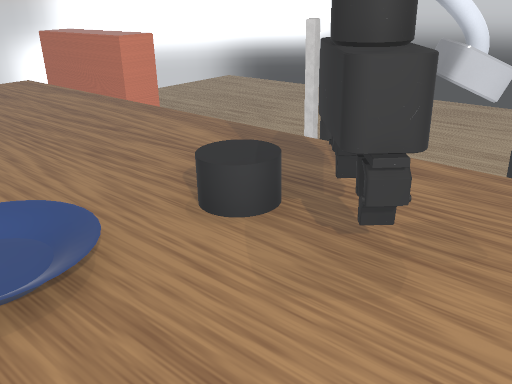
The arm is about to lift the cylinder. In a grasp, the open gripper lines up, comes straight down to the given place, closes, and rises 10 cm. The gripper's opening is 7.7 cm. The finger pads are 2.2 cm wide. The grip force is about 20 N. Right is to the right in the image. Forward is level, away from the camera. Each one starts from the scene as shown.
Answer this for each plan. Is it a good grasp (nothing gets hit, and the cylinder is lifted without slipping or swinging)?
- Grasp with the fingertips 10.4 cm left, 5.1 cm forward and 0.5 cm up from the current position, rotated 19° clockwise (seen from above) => Yes
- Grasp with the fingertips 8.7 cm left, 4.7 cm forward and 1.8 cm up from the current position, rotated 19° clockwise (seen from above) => Yes
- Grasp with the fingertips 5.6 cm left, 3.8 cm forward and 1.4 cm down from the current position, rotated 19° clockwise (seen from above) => No
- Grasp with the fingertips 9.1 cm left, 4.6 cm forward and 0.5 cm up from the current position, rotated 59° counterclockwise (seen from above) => Yes
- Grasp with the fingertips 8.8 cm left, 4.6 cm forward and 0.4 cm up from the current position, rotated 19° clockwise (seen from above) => Yes
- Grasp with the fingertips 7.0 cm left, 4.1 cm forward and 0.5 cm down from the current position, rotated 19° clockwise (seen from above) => Yes
